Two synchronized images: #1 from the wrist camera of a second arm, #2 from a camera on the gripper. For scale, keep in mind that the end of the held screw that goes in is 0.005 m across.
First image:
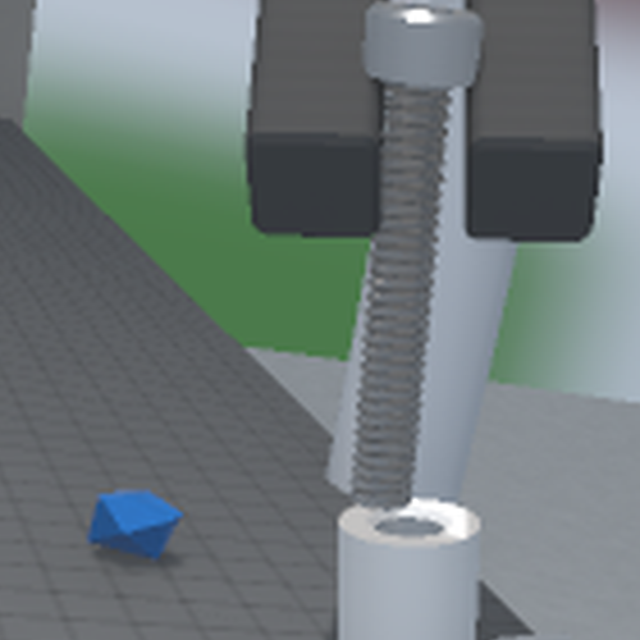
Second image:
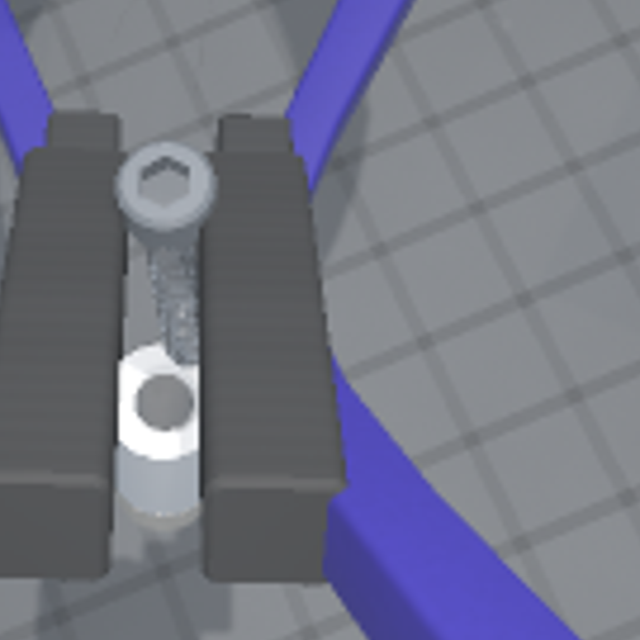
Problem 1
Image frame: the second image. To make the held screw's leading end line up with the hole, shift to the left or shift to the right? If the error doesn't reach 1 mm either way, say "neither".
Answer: left

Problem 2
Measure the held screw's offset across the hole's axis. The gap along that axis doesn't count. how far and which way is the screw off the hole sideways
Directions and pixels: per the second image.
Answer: 2.2 mm right

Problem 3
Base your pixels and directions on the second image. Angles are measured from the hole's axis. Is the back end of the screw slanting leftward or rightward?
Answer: It slants leftward.

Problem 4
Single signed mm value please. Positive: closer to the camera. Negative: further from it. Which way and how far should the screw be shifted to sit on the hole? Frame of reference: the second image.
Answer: 4.6

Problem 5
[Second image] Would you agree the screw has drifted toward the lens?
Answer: No

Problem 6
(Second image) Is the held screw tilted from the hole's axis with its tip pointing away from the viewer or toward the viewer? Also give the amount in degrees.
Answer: toward, 1 degree

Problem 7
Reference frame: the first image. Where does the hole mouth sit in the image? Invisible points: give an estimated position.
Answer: (409, 521)

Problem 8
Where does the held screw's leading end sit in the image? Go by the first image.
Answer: (380, 500)

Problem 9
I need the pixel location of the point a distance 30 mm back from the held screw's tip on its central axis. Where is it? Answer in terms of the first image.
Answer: (419, 78)

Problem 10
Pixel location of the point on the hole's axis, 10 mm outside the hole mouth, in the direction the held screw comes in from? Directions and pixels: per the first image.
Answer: (413, 398)

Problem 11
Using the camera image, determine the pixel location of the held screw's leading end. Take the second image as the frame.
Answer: (189, 344)

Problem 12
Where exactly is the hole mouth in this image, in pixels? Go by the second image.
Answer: (164, 400)

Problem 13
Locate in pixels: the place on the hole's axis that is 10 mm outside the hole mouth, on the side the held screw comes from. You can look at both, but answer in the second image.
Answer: (164, 366)

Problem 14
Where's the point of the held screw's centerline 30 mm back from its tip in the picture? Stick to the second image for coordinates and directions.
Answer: (168, 206)

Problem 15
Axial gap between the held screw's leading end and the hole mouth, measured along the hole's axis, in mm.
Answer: 3.2 mm

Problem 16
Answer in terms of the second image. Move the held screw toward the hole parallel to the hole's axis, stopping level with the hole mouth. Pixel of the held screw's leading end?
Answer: (188, 356)

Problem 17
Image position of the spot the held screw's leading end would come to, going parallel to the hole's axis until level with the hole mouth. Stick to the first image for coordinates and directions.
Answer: (379, 540)

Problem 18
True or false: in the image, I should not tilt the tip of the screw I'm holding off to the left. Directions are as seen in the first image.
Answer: True

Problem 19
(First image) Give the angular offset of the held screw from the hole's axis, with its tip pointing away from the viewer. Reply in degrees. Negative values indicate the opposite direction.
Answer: 2

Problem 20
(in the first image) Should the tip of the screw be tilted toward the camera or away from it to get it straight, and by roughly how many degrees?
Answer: Toward the camera, 2°
